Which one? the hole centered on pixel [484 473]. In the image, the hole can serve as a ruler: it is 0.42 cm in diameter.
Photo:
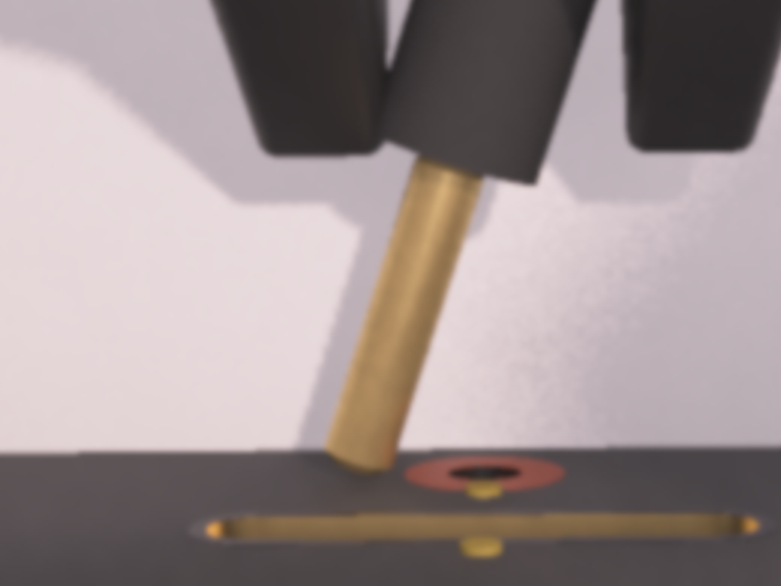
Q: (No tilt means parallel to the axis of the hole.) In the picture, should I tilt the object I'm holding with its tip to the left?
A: No
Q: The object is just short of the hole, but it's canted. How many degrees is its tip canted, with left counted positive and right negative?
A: +18°
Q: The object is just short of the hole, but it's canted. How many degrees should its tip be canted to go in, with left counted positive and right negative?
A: -18°
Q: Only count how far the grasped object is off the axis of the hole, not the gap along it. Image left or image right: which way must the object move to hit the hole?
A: Image right
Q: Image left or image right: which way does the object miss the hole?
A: Image left
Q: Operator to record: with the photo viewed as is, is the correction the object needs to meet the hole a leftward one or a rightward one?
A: Rightward
